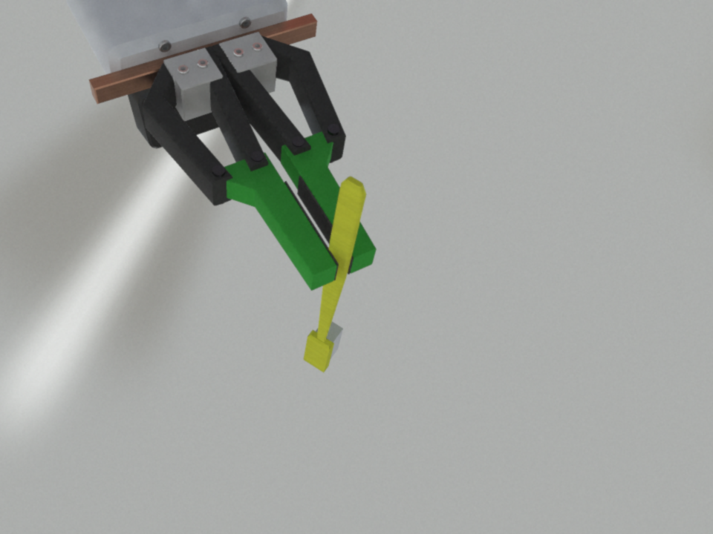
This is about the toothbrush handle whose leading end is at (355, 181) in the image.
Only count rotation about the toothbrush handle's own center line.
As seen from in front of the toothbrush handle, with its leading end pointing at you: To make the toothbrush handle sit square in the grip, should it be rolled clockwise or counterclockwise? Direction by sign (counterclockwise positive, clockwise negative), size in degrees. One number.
-28
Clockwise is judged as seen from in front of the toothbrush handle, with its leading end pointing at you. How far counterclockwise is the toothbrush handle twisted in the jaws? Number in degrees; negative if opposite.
28
